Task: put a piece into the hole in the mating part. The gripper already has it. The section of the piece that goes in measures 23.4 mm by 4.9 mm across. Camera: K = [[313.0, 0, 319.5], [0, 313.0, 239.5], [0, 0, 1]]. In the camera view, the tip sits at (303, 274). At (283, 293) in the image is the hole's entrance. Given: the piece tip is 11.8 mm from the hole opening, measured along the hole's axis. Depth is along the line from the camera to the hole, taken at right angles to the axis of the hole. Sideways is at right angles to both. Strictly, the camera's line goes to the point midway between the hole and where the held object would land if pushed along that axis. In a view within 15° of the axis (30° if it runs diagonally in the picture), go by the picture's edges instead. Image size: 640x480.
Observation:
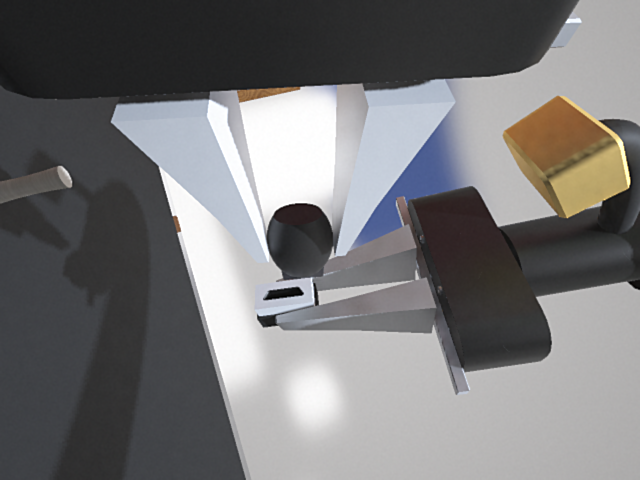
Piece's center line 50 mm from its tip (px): (299, 228)
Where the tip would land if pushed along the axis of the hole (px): (306, 284)
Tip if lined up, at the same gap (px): (279, 284)
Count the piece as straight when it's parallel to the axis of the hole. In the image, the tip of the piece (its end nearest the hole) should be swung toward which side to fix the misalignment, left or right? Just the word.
right
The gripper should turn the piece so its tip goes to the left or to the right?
So the tip goes to the right.
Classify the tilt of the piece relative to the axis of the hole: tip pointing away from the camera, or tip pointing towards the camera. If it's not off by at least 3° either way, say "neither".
Away
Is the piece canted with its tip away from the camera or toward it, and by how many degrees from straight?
Tip away from the camera, 7°
